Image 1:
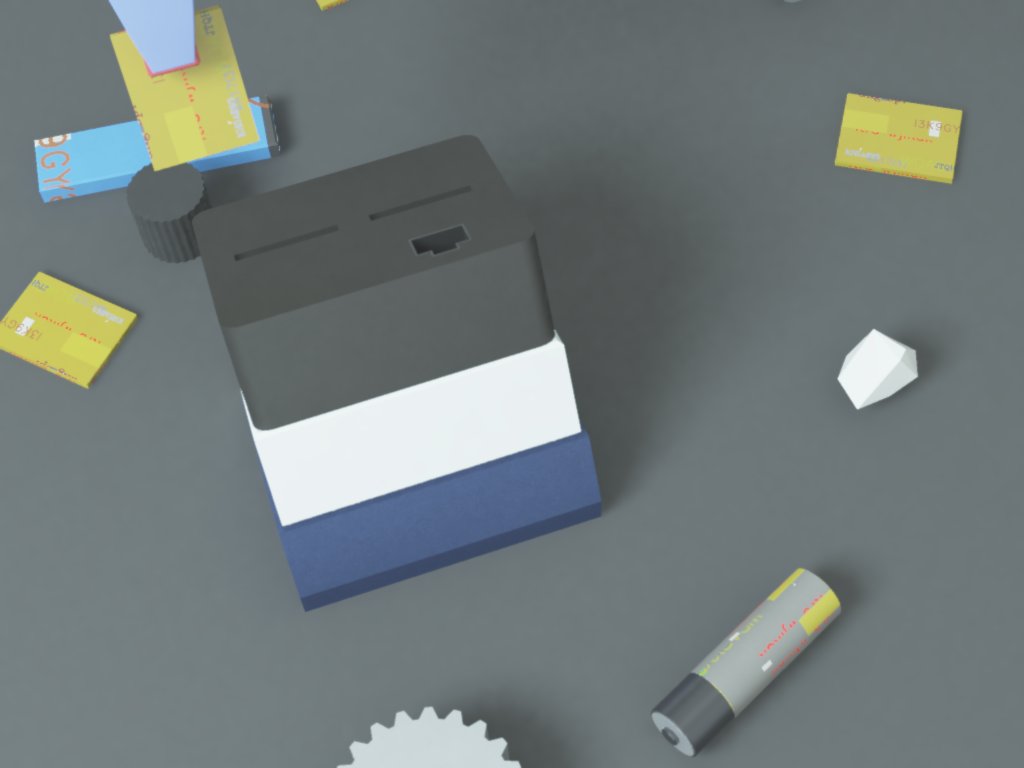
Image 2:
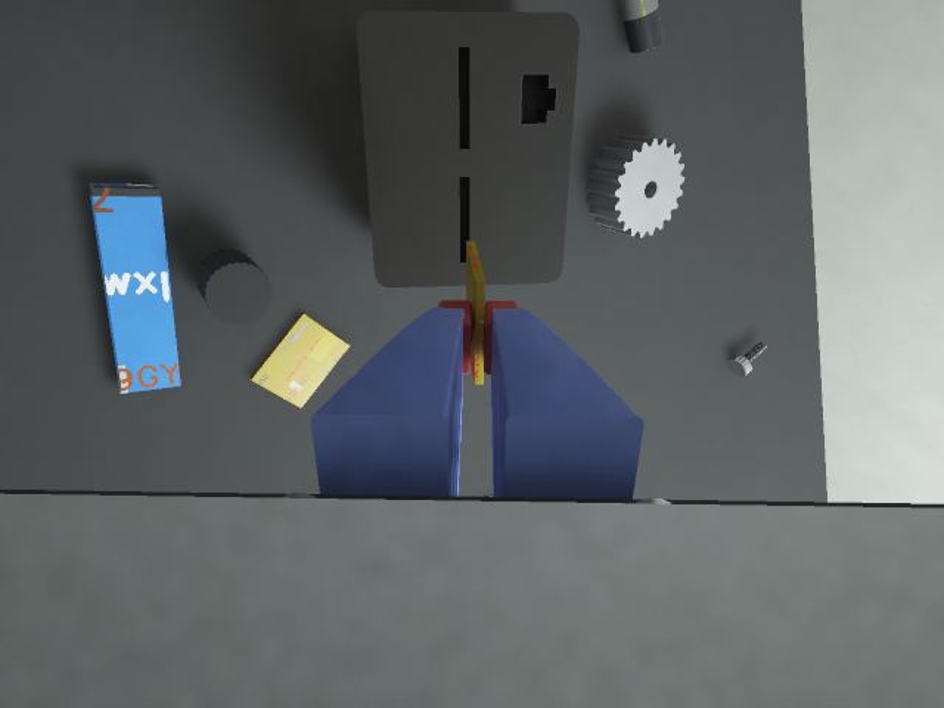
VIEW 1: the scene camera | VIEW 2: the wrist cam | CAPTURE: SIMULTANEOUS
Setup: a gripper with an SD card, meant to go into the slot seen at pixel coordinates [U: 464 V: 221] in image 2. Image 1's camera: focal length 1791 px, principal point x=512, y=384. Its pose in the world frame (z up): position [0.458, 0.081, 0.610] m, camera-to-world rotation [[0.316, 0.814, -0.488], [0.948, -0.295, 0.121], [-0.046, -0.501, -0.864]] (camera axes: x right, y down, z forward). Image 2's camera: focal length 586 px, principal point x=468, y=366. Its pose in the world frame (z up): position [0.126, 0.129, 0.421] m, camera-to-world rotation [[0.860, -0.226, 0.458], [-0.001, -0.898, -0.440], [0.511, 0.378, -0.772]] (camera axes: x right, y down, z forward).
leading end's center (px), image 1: x=207, y=154
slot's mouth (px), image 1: x=286, y=242
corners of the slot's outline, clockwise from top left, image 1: x=233, y=255, x=337, y=224, x=339, y=230, x=235, y=261
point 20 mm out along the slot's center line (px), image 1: x=264, y=167
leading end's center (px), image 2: x=470, y=286
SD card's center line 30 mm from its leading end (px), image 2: x=478, y=330
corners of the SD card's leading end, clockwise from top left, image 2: x=466, y=241, x=474, y=241, x=473, y=329, x=465, y=329
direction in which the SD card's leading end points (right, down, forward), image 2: [-0.06, -0.44, 0.90]
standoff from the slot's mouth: 26.3 mm
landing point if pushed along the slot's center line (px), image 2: x=462, y=259
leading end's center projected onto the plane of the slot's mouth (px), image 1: x=238, y=255

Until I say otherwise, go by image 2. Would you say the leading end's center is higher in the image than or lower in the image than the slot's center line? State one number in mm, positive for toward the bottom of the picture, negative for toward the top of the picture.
11.3

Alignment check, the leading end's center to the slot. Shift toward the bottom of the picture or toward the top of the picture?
up

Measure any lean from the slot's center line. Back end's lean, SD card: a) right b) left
b

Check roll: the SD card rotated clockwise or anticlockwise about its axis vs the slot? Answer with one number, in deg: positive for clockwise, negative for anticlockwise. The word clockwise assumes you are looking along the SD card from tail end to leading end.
0

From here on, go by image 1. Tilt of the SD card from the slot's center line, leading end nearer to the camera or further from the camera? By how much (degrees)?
nearer, 2 deg
